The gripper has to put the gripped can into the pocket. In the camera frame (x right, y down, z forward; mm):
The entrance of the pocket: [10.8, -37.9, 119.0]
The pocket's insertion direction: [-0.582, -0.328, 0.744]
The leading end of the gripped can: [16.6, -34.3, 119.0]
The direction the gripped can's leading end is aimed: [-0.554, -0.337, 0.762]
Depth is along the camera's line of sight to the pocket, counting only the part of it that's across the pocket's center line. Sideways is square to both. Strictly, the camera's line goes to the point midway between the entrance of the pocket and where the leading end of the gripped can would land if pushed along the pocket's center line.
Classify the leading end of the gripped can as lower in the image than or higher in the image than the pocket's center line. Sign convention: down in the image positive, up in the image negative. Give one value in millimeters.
2.5
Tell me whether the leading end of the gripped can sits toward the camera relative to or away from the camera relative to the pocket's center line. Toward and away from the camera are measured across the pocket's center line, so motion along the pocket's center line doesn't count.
away
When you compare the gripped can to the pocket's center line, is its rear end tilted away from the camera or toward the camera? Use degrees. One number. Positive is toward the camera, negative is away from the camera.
2
